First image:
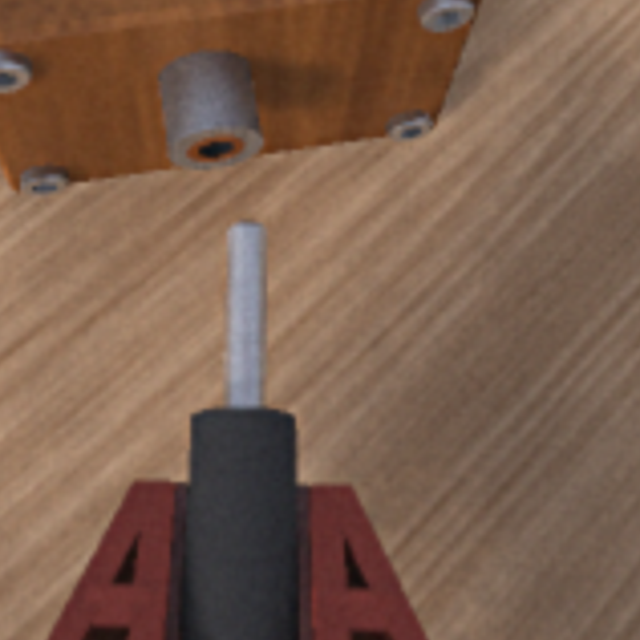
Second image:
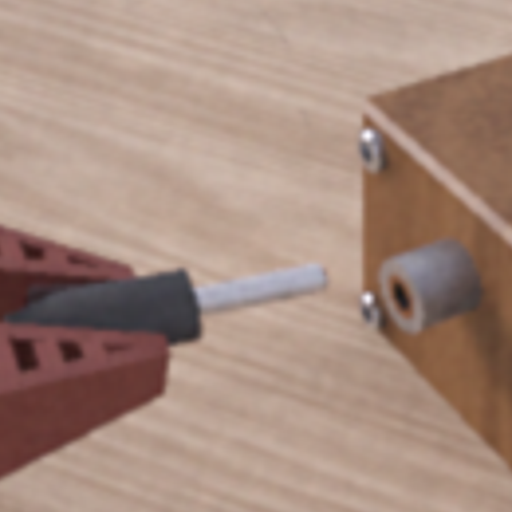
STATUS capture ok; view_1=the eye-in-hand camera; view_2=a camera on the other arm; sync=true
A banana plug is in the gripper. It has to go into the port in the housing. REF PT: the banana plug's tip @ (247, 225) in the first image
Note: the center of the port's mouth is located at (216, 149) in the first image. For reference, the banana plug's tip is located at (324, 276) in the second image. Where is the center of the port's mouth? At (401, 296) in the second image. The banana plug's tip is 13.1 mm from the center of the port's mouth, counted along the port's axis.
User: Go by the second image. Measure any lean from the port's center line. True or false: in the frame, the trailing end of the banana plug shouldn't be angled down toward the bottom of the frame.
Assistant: False
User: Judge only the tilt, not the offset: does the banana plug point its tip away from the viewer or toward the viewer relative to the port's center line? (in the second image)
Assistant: Toward
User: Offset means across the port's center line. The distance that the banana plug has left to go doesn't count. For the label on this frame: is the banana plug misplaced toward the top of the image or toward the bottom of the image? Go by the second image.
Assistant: Top
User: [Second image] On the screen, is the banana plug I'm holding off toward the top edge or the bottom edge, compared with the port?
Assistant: top
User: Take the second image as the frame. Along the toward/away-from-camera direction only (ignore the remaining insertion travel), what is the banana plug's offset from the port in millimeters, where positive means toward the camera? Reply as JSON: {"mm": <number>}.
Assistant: {"mm": 8}
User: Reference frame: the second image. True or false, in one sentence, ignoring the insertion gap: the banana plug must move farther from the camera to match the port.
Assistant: True, it must move farther from the camera.
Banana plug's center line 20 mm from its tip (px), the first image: (243, 443)
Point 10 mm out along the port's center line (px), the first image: (228, 232)
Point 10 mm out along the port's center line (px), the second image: (340, 319)
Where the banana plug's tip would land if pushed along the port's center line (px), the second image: (408, 246)
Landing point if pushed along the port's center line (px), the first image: (228, 109)
